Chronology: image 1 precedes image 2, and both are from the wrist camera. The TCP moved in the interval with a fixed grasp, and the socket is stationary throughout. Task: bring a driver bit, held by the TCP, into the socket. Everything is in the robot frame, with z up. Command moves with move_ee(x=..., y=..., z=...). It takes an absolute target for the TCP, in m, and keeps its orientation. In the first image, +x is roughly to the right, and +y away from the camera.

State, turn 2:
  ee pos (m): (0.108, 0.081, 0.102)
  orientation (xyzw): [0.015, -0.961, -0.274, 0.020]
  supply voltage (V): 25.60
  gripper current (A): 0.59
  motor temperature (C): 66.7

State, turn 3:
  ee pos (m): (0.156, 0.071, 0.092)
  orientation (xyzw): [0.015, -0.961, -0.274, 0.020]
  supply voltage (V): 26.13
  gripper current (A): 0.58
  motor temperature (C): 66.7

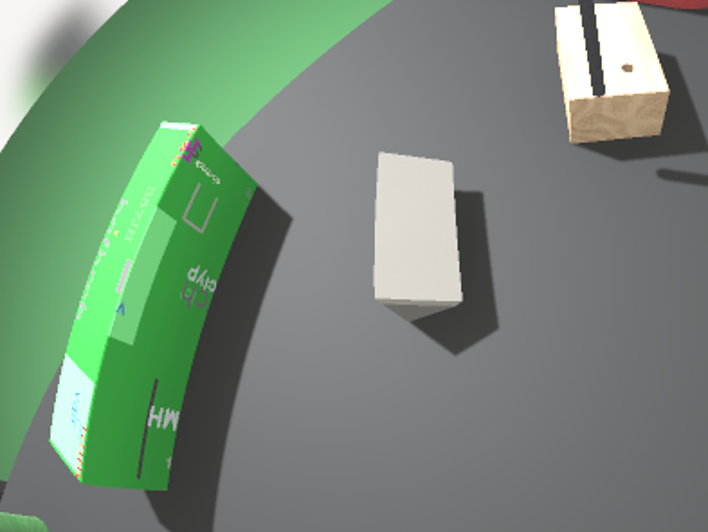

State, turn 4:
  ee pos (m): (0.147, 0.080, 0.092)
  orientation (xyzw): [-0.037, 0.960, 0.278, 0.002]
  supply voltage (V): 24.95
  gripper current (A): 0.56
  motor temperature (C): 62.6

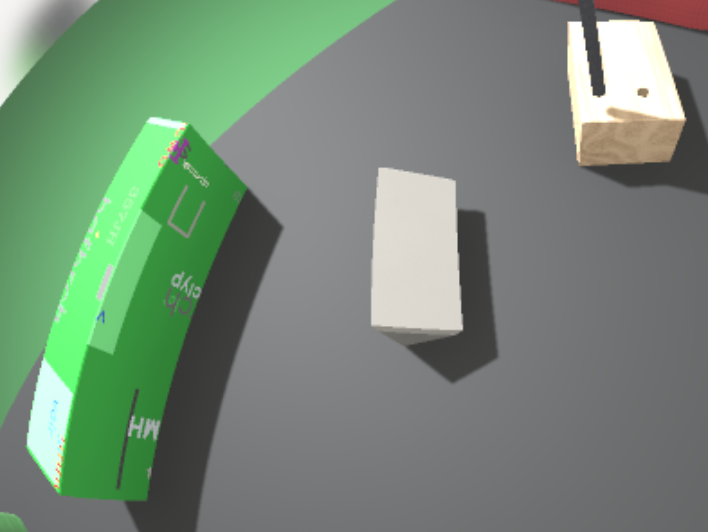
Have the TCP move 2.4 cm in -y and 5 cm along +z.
move_ee(x=0.147, y=0.056, z=0.142)
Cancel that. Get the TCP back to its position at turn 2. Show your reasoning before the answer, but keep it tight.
Now at (0.147, 0.080, 0.092)
Move by (-0.039, 0.001, 0.010)
x: 0.147 - 0.039 = 0.108
y: 0.080 + 0.001 = 0.081
z: 0.092 + 0.010 = 0.102
Answer: move_ee(x=0.108, y=0.081, z=0.102)
